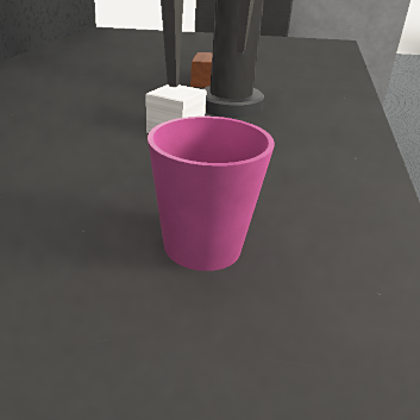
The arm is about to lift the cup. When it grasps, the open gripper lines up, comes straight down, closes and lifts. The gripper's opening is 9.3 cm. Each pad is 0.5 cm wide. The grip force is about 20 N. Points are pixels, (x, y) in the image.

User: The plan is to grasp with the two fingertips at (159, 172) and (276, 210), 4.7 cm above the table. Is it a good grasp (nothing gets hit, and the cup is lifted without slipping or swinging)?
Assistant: Yes.
